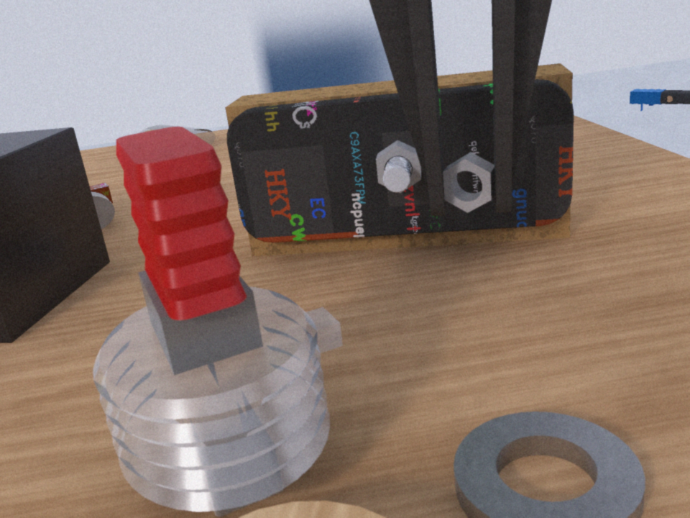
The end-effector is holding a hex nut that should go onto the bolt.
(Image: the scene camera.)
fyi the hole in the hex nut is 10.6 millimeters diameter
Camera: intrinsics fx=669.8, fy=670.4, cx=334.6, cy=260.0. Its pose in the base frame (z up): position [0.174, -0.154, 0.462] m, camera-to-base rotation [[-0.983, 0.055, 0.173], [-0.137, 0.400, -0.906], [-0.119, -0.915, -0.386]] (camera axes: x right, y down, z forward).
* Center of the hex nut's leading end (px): [472, 178]
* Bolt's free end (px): [396, 179]
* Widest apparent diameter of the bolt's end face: 27 px
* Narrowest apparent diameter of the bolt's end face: 26 px
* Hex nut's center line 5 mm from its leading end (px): [468, 183]
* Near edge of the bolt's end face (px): [396, 166]
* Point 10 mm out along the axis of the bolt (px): [395, 188]
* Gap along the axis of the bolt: 0.7 cm
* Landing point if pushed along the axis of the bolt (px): [471, 172]
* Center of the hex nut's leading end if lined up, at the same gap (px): [395, 185]

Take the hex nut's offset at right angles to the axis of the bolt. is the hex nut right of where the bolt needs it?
yes

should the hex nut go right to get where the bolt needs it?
no

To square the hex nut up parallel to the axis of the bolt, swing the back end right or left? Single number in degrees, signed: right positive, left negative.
15

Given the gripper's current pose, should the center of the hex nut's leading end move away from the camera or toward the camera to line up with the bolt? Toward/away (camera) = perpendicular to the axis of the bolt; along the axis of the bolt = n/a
Away

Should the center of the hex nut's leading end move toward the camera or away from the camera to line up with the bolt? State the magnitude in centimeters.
Away, 0.2 cm

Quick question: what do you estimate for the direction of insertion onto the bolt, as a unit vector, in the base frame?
[0.00, -1.00, 0.00]

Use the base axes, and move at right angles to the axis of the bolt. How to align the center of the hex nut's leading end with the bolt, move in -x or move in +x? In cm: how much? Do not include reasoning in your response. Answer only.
+x, 2.6 cm

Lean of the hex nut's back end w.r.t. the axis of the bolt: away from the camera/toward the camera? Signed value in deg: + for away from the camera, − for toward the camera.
2

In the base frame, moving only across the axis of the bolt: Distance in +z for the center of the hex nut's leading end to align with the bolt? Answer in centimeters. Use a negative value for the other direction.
-0.1
